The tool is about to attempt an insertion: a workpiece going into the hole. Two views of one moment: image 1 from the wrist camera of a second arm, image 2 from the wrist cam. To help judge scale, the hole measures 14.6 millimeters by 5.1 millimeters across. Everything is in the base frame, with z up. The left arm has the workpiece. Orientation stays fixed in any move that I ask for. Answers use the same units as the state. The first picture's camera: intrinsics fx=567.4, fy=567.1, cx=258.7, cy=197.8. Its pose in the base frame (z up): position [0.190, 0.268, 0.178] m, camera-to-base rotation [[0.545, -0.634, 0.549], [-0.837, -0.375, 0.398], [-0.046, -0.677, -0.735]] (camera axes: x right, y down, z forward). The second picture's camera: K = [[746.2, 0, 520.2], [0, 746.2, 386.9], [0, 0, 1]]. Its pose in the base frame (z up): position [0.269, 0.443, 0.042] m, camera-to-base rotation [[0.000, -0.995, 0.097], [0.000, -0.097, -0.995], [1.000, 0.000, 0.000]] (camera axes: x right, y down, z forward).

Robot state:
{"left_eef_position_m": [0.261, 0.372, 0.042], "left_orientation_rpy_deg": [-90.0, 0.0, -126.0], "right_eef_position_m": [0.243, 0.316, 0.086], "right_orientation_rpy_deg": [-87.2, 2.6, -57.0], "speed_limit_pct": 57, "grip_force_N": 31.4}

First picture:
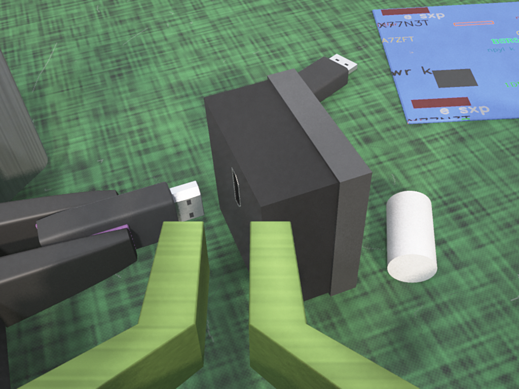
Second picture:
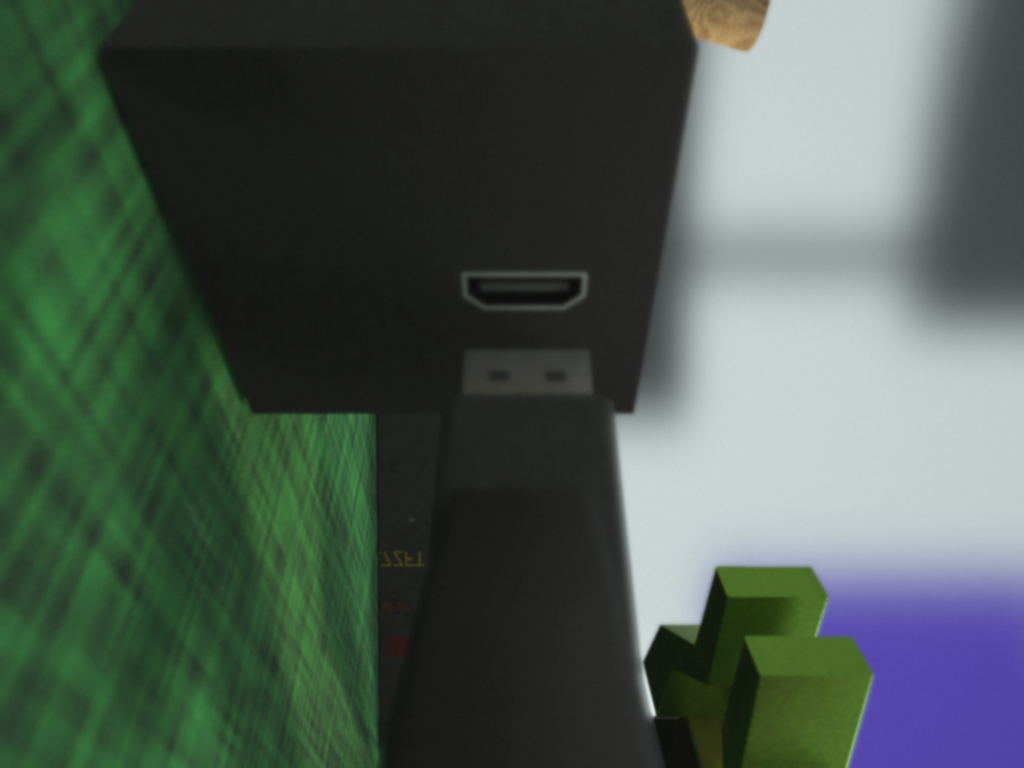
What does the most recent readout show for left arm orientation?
[-90.0, 0.0, -126.0]
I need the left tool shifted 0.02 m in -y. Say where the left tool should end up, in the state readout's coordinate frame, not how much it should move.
[0.261, 0.352, 0.042]
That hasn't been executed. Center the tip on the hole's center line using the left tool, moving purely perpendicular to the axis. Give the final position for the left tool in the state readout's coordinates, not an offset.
[0.261, 0.372, 0.042]
